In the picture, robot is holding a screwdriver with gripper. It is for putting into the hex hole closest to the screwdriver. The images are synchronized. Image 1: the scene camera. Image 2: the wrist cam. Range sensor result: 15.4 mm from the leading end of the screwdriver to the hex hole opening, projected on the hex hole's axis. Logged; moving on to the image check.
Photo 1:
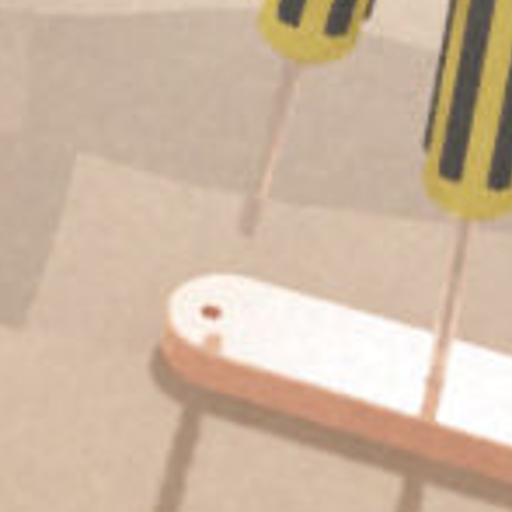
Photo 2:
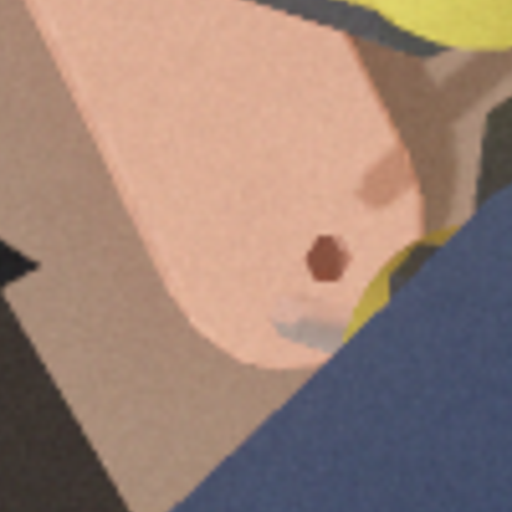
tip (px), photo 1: (245, 231)
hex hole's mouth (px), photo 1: (211, 312)
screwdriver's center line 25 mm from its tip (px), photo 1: (274, 136)
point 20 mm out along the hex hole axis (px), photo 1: (222, 231)
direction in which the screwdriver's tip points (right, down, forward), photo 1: [-0.18, 0.77, 0.61]
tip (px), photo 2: (290, 314)
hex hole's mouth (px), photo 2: (328, 258)
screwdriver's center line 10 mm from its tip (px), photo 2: (318, 323)
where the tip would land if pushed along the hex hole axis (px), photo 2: (247, 281)
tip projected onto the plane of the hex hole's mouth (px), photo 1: (235, 293)
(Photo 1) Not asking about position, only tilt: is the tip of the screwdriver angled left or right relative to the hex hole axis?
left
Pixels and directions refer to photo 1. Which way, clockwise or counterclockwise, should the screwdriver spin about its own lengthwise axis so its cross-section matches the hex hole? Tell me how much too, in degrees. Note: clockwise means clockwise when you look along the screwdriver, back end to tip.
Unclear from this view: somewhere between 18° clockwise and 12° counterclockwise. I'd look again from closer, or from another side.
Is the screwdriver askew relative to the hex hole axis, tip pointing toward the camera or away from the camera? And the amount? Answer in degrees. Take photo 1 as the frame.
4° away
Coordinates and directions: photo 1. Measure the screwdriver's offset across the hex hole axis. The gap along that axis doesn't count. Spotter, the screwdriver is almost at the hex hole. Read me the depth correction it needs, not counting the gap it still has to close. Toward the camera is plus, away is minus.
+7 mm
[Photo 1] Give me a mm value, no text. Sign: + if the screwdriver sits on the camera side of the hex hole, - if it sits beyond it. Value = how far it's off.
-7
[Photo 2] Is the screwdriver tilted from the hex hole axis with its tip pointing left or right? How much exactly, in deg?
1° right
